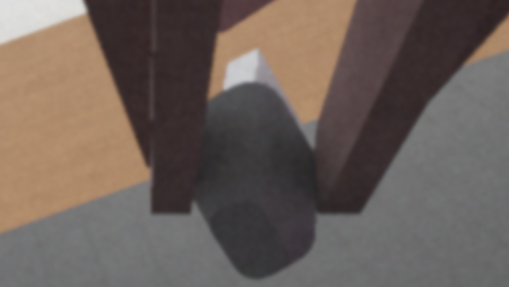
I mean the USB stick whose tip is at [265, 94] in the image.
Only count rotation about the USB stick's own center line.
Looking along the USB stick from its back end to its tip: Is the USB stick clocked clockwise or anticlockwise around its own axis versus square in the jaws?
Anticlockwise
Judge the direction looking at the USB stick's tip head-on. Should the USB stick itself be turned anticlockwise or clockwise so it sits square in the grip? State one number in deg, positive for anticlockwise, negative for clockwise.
32
